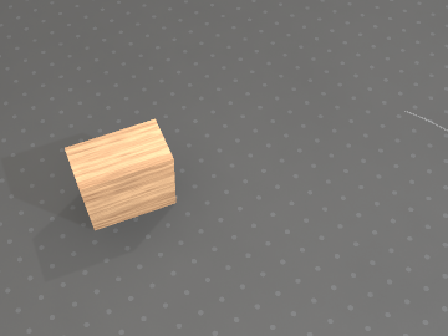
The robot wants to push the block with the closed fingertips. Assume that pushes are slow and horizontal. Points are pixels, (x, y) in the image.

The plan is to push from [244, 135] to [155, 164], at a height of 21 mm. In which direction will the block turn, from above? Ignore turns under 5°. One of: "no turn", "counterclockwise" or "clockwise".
no turn
